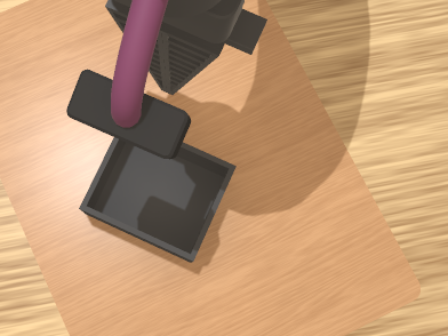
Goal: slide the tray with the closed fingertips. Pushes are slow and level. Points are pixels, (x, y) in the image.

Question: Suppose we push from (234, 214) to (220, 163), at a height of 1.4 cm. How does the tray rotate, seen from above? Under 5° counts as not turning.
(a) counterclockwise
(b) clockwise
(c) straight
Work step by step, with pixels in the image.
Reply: In the image, it goes mostly up.
The center of mass is at (158, 192).
The push's line passes right of the center of mass.
Pushing up, right of the center of mass, turns it counterclockwise.
Answer: a
